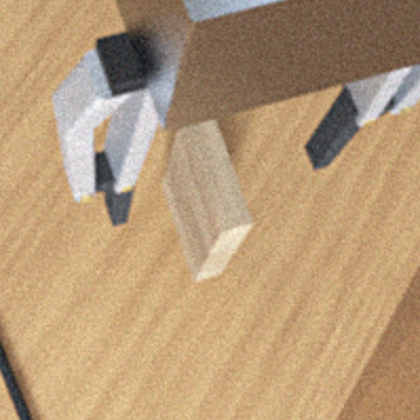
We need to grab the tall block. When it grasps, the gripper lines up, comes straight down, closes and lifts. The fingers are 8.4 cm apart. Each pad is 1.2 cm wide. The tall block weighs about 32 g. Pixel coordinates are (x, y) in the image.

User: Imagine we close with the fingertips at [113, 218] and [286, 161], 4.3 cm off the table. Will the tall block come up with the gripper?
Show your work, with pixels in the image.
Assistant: Way in: clear.
The fingers overlap it by 3.5 cm from their tips.
Width at the pads: 1.3 cm
Once gripped, the pads press on it head-on.
Weight: about 32 g
Center of mass: [202, 201], 0.4 cm horizontally from the middle of where it's gripped
The pads can hold that.
Answer: Yes.
